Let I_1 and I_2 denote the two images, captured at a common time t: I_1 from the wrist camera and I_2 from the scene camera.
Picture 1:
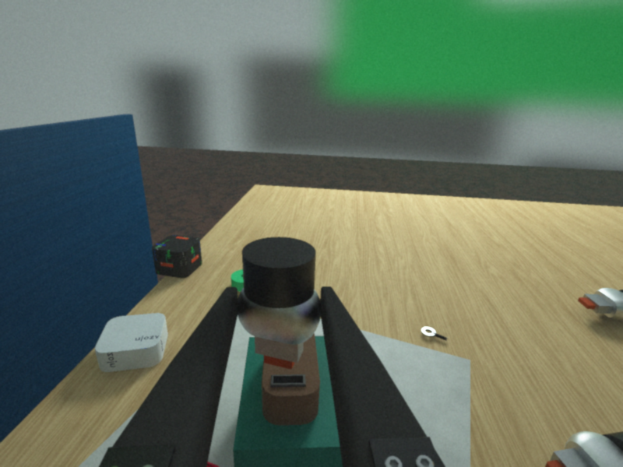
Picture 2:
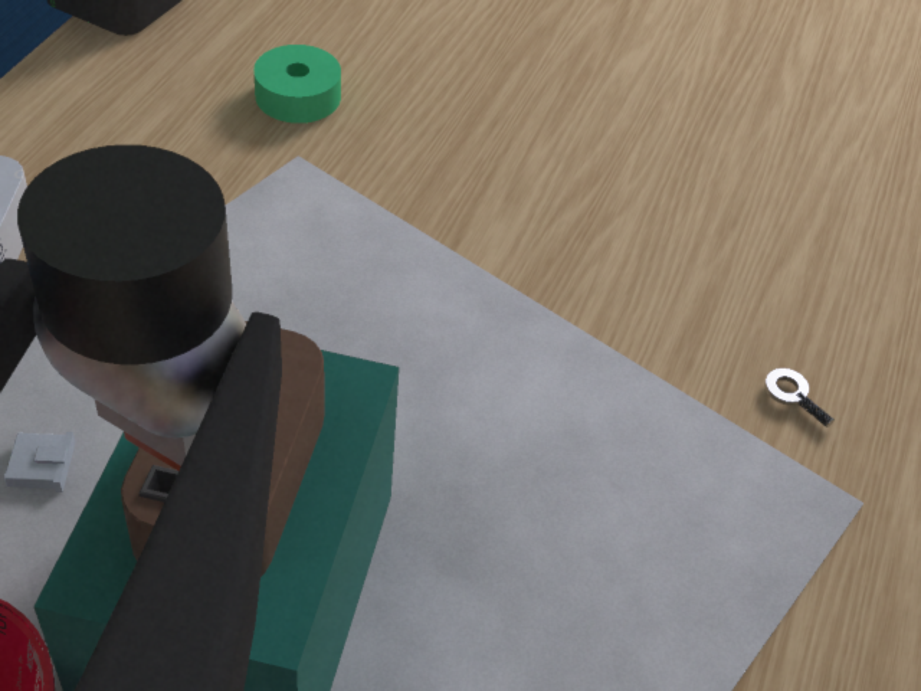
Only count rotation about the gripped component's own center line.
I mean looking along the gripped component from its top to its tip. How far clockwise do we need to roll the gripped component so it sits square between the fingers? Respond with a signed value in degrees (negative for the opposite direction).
-19.6
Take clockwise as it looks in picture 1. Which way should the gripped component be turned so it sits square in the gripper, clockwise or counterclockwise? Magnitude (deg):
Counterclockwise, 19.6 degrees
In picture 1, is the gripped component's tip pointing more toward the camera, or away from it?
Away
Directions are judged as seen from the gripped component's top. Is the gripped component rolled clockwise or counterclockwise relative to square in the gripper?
Clockwise
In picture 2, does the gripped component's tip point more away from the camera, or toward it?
Away
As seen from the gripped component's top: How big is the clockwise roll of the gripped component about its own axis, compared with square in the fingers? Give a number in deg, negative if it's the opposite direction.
19.6
